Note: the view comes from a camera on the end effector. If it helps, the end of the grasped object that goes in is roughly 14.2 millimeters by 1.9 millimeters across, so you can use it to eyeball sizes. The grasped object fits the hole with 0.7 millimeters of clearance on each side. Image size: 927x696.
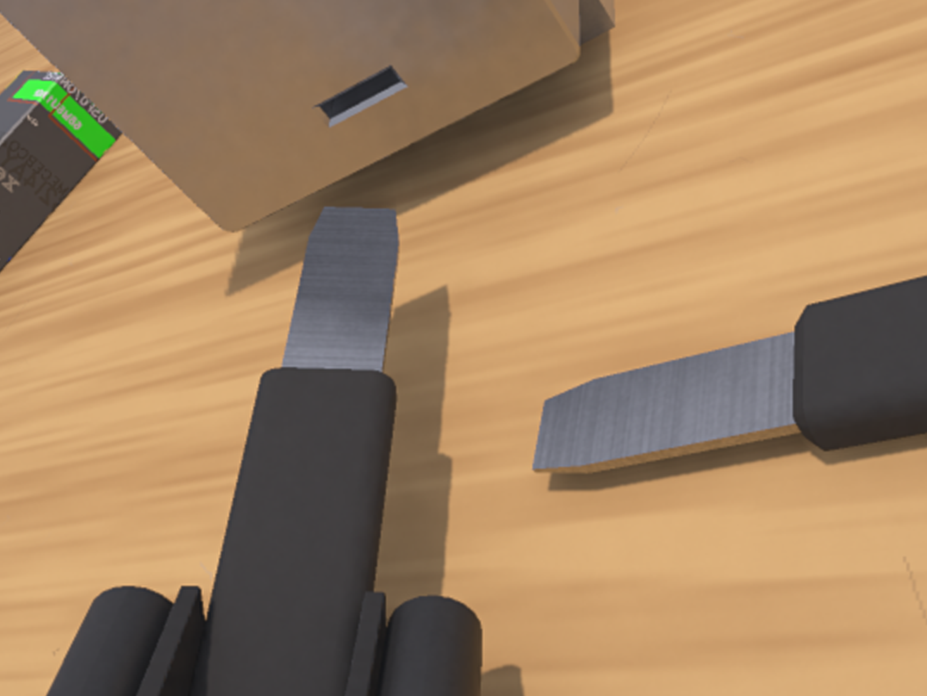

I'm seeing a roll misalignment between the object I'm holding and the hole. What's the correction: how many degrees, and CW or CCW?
32° CCW

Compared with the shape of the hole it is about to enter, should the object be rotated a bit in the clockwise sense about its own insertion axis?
No

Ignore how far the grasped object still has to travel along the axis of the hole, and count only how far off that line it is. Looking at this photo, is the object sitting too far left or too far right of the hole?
It's sitting too far right.

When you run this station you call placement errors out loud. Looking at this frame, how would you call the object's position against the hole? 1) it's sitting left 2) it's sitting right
2

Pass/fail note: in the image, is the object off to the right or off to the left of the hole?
Off to the right

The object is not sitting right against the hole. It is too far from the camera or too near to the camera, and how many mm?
Too far from the camera, by 3 mm.

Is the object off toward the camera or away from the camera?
away from the camera

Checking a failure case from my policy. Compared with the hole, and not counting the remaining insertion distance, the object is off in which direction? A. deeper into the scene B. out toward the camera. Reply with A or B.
A
